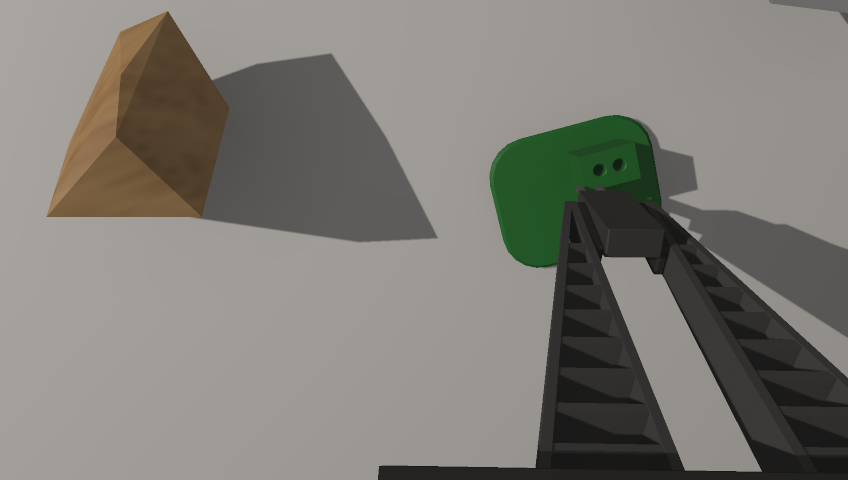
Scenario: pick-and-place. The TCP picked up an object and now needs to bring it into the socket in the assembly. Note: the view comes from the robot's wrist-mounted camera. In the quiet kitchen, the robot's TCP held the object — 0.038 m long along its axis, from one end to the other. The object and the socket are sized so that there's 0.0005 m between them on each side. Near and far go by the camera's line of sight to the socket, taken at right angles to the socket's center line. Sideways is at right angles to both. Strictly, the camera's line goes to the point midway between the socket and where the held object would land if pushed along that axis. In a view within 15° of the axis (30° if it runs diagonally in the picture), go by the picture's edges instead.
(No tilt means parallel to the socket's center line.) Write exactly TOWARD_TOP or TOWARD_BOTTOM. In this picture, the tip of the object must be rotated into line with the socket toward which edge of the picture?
TOWARD_BOTTOM
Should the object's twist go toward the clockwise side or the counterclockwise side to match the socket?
counterclockwise
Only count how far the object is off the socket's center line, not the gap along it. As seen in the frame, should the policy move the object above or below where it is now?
Above
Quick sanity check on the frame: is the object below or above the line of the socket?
Below
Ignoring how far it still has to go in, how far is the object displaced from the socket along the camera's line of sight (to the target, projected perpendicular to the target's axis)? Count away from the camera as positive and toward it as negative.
-2.1 mm
